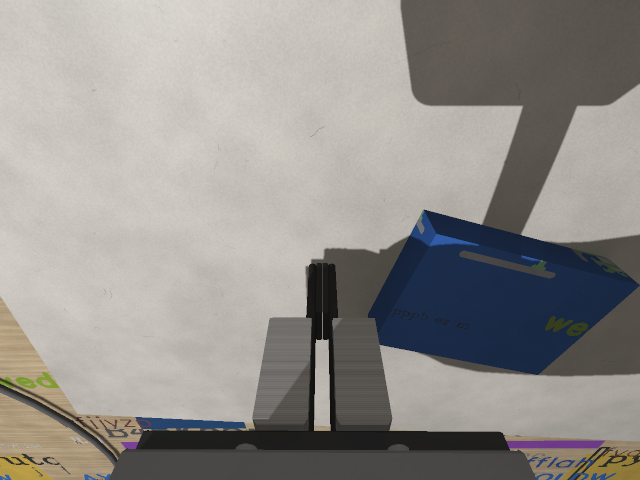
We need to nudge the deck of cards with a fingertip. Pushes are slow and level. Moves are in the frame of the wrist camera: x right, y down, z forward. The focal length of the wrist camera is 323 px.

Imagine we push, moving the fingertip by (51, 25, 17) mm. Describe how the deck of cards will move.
It slides, and turns counterclockwise by about 20° (seen from above).
